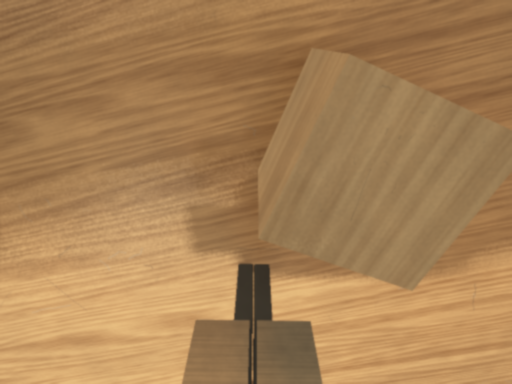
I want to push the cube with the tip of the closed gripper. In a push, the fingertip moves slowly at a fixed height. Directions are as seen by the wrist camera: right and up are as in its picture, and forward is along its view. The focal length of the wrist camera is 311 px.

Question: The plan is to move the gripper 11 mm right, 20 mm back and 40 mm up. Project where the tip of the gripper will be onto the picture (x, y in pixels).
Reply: (285, 178)

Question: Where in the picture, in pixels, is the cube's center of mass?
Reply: (358, 159)

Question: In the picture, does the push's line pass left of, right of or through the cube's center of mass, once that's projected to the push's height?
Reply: Left of it

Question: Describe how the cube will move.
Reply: It slides, and turns clockwise by about 10° (seen from above).
